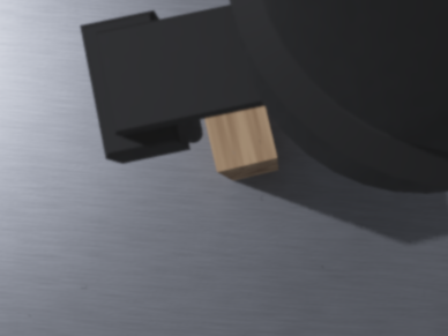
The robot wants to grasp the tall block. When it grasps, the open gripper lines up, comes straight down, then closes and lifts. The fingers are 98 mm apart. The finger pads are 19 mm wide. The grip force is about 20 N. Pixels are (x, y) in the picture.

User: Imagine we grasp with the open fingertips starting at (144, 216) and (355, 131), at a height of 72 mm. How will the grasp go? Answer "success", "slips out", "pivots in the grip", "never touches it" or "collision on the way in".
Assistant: success
